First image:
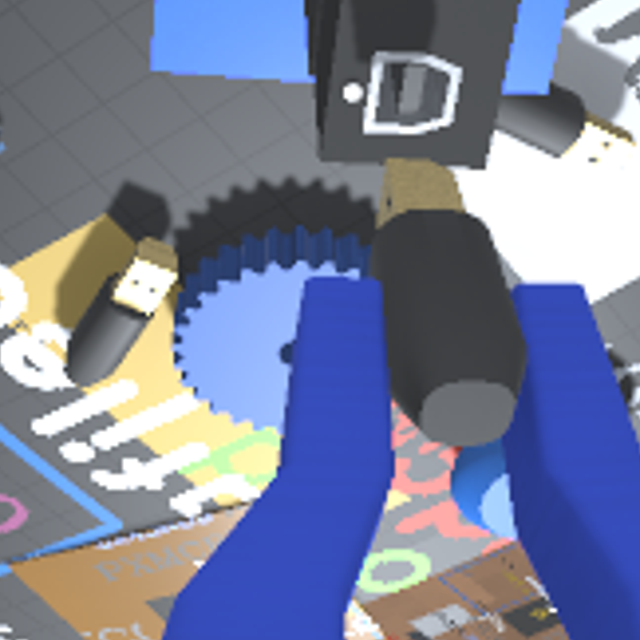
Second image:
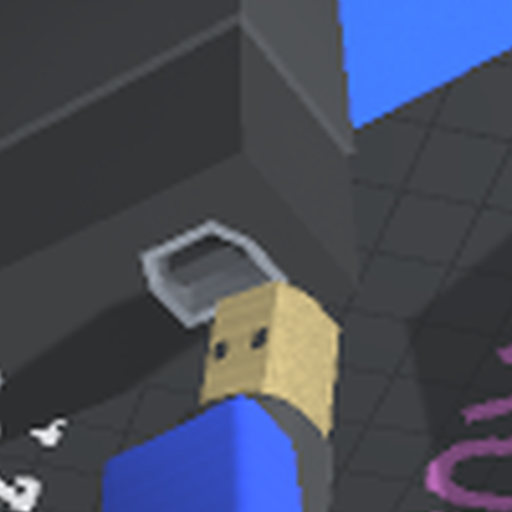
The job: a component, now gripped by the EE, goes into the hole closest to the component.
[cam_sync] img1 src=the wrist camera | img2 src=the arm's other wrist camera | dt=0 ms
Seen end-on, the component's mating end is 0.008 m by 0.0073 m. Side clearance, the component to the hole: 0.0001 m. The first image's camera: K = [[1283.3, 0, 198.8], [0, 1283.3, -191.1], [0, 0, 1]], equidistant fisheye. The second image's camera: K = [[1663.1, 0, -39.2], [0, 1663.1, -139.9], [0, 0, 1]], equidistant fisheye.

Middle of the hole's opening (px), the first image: [412, 94]
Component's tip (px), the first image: [415, 192]
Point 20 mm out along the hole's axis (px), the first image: [434, 210]
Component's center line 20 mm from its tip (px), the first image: [441, 299]
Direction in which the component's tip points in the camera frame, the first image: [0.04, -0.22, 0.98]
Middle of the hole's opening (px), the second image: [207, 272]
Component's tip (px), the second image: [272, 314]
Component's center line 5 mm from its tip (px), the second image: [266, 364]
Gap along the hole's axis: 9 mm
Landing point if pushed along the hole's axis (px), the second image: [270, 238]
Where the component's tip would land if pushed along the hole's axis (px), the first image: [407, 143]

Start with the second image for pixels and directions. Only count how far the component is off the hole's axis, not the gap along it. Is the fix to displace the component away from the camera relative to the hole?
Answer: Yes

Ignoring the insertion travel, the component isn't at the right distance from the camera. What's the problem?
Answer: It's too close to the camera.

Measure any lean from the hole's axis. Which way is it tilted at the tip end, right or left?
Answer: right

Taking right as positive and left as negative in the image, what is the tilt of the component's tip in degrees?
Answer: 7°

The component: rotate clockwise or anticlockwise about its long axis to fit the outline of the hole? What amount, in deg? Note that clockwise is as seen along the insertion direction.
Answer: 0 deg
